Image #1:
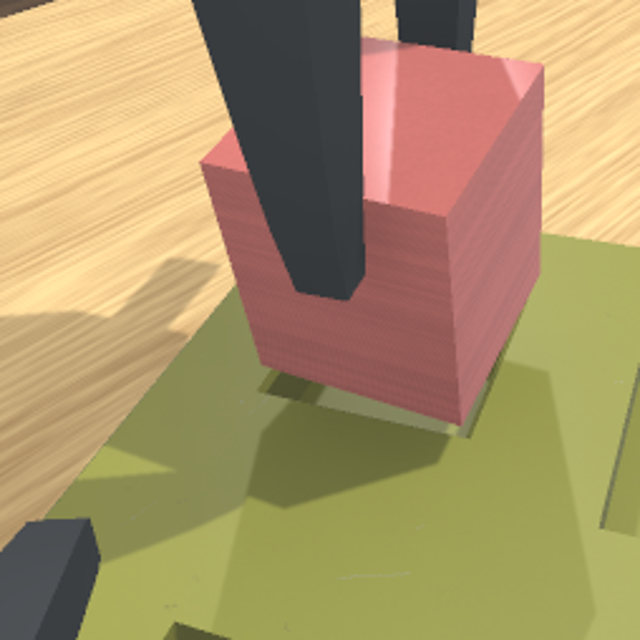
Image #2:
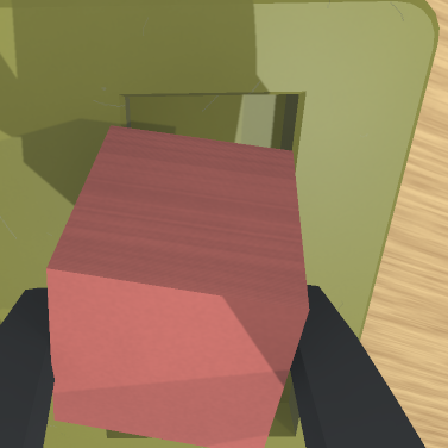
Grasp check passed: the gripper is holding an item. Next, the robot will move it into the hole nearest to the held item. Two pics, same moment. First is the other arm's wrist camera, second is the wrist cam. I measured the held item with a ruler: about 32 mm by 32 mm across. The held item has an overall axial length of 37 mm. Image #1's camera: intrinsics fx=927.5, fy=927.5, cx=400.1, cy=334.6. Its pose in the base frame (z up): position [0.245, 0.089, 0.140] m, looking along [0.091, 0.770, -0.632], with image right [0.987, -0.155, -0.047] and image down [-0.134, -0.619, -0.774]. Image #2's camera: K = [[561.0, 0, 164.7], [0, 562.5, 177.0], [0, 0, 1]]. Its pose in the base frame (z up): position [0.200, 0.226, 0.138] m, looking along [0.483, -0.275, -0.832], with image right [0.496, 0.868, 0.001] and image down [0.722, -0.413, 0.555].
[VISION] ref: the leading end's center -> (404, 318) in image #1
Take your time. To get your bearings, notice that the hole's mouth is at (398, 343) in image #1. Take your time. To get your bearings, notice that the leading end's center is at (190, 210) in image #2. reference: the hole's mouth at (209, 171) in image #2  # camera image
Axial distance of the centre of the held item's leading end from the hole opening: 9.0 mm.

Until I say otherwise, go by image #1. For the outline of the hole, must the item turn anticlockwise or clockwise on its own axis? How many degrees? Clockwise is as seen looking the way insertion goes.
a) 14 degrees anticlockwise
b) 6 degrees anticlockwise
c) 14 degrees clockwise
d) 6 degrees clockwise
b
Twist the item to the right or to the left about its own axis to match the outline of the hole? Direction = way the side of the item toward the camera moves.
right
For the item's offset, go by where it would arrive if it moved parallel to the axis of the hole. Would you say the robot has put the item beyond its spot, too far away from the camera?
No
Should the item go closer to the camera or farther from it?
Farther
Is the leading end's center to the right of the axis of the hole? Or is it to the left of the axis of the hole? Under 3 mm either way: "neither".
neither
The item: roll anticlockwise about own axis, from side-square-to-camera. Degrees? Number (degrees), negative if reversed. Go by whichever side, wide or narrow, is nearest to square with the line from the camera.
-30
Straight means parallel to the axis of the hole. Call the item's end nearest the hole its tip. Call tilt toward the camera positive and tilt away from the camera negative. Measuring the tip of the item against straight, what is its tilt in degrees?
-7°
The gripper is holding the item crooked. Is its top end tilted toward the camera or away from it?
toward
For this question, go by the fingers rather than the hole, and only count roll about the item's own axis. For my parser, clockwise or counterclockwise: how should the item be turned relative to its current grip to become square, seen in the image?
counterclockwise
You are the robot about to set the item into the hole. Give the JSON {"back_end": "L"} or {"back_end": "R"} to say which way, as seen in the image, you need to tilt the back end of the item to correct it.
{"back_end": "R"}
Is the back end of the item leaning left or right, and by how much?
Left, 3°
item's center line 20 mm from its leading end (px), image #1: (391, 216)
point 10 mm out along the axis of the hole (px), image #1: (395, 294)
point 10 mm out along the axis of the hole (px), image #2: (213, 201)
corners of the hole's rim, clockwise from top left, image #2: (124, 99), (300, 96), (282, 233), (133, 235)
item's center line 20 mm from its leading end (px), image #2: (178, 285)
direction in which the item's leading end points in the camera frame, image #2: [0.13, -0.55, 0.82]
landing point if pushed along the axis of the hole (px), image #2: (189, 183)
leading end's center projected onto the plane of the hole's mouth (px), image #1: (407, 363)
